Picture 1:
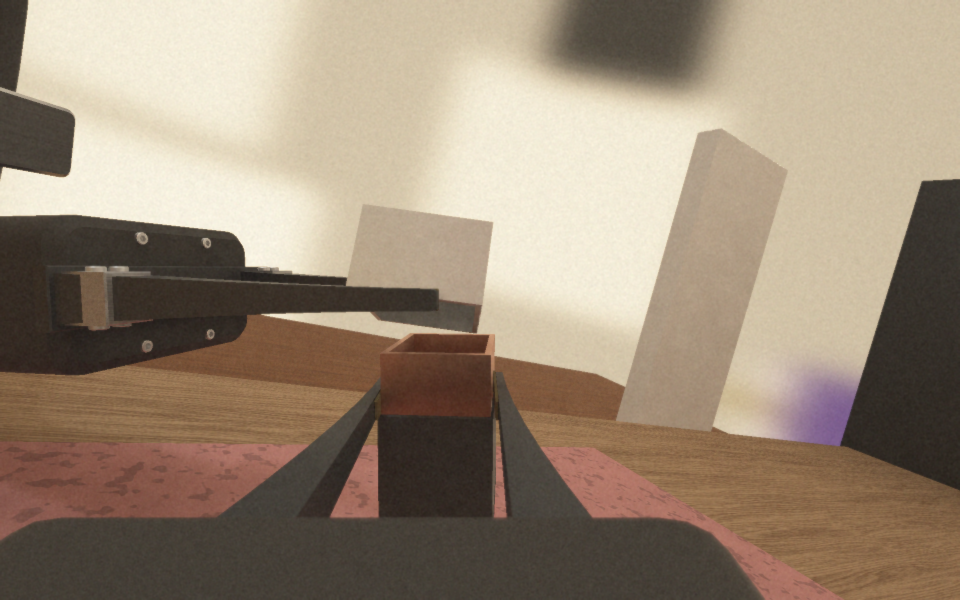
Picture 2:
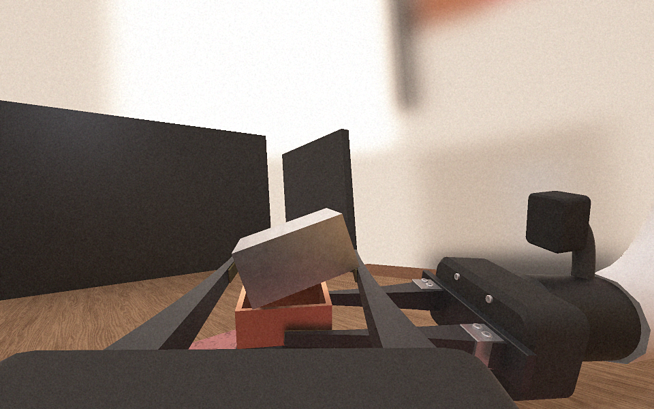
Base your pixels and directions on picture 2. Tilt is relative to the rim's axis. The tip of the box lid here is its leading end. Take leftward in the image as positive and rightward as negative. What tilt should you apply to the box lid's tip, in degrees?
18.0°

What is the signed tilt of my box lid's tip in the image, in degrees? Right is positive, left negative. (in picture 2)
18.0°

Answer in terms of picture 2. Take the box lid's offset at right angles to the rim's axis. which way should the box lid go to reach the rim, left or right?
left

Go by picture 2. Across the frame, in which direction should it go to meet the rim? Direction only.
left

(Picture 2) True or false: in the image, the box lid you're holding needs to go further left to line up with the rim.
True

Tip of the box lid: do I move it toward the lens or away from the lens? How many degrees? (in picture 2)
Away from the lens, 6.2°

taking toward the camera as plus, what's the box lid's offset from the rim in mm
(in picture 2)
+7.5 mm

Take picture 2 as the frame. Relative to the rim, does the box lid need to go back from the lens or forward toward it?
Back from the lens, 7.5 mm.

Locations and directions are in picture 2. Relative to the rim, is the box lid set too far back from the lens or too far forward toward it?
Too far forward toward the lens, 7.5 mm.
